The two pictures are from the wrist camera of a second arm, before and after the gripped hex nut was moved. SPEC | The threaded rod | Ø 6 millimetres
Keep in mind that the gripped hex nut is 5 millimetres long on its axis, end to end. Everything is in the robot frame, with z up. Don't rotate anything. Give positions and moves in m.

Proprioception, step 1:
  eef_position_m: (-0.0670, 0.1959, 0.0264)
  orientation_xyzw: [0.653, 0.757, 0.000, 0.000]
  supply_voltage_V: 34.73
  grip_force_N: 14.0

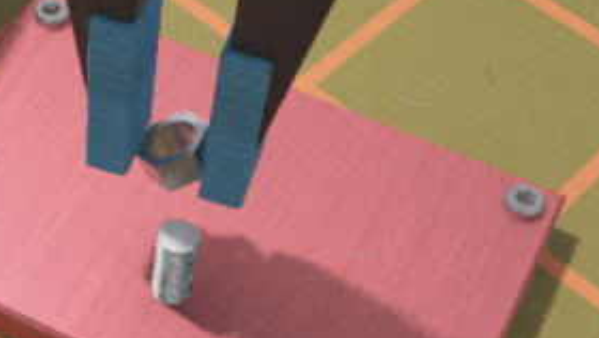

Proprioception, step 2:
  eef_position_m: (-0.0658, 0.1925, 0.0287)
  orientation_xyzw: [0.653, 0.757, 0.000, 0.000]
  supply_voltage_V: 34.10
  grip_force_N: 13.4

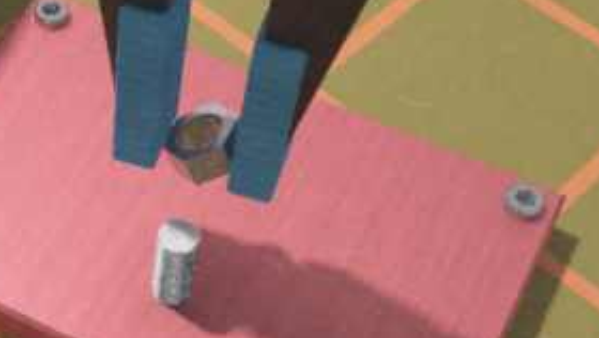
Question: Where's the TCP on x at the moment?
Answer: -0.0658 m
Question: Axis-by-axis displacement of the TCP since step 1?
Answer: (0.0012, -0.0034, 0.0023)
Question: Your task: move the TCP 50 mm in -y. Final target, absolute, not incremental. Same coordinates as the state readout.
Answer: (-0.0658, 0.1425, 0.0287)
